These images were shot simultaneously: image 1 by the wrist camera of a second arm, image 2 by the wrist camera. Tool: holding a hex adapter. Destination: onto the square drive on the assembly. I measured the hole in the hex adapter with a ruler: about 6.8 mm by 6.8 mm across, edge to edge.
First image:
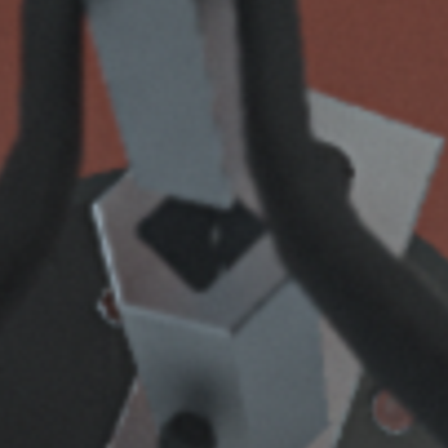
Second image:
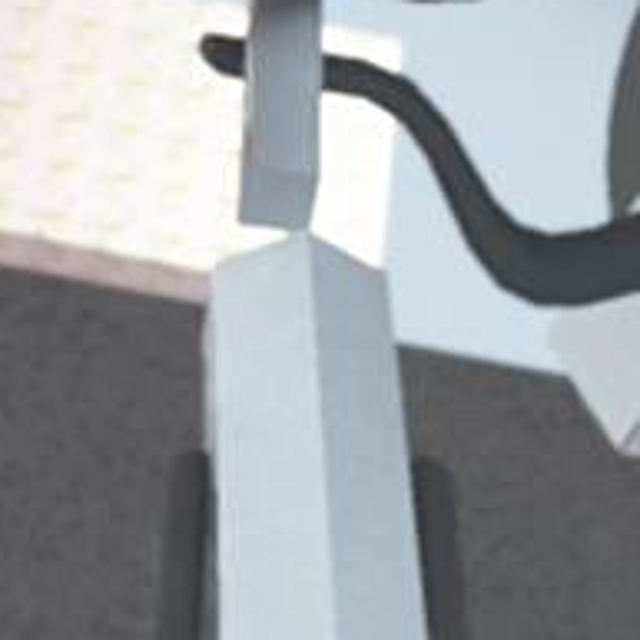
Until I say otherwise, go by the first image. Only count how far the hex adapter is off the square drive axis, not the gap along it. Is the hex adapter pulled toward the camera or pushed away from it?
pulled
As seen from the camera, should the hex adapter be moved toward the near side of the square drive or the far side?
far
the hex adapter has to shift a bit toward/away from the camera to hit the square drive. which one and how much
away, 1.4 mm
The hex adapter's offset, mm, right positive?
-0.6 mm
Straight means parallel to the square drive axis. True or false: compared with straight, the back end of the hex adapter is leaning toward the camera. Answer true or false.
true
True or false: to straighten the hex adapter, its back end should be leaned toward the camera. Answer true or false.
false
